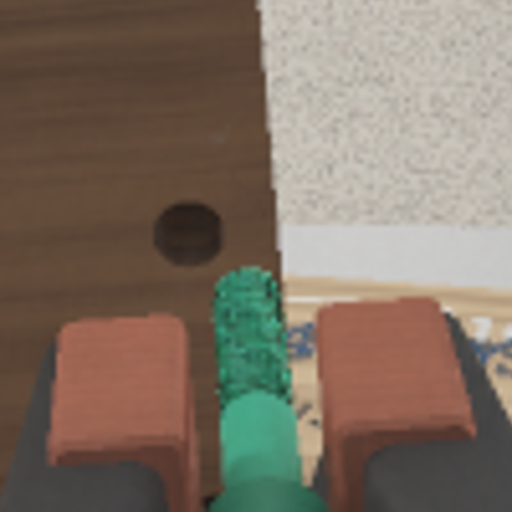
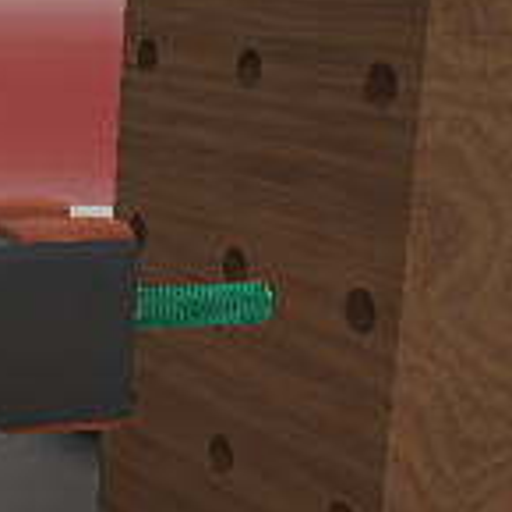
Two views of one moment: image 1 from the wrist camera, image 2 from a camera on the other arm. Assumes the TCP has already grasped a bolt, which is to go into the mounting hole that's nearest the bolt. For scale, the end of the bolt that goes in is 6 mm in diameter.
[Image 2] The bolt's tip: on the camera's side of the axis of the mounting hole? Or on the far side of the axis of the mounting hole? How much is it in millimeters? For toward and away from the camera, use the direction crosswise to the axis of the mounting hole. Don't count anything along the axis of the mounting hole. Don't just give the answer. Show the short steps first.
Image 2: tip at (261, 302), mounting hole at (360, 311)
Image 1: tip at (247, 297), mounting hole at (189, 234)
Let g be the gap along the axis, d the offset away from image 2's camera, and s the offset downward in image 2
s ≈ -2.0 mm
In image 2 it looks 12.6 mm out along the axis: 0.81 g + 0.59 d = 12.6
In image 1 it looks 4.6 mm across the axis (right is positive): -0.96 d + 0.28 s = 4.6
Solving: g = 19.5 mm, d = -5.4 mm
Final answer: 5.4 mm to the camera's side
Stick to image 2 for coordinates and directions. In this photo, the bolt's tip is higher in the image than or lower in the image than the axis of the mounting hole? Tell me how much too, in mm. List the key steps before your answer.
Tip at (261, 302), mounting hole at (360, 311)
Gap along the axis ≈ 19.5 mm
Pushed straight in, it lands at (383, 296)
Its miss has a component of 14.3 px up in the image
Scale that way ≈ 6.99 px/mm
Offset = 14.3 / 6.99 = 2.0 mm
Final answer: 2.0 mm higher
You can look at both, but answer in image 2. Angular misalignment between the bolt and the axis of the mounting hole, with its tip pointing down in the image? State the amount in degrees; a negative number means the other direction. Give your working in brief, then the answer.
Tip at (261, 302)
10 mm back along its center line: (195, 306)
If it were straight, that would be at (196, 306)
The difference has a component of 0.3 px up in the image
At about 7.28 px/mm, that's 0.3 / 7.28 = 0.0 mm
Its tail end leans asin(0.0 / 10) = 0° that way
Final answer: 0
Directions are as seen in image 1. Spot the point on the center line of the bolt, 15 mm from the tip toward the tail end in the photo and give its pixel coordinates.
(255, 390)
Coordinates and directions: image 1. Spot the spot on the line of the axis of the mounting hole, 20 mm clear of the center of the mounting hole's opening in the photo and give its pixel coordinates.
(196, 339)
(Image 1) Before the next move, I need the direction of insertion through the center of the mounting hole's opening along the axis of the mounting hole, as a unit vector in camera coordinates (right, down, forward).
[0.03, -0.29, 0.96]
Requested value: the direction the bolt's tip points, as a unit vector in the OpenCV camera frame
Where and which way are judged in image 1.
[0.05, -0.29, 0.96]
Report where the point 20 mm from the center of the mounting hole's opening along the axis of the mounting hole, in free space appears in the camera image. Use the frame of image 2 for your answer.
(237, 318)
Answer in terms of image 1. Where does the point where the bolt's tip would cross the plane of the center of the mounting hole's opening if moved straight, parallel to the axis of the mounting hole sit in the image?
(234, 199)
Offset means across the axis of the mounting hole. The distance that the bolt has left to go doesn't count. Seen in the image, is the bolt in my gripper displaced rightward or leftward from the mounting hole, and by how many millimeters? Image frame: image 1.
Rightward, 4.7 mm
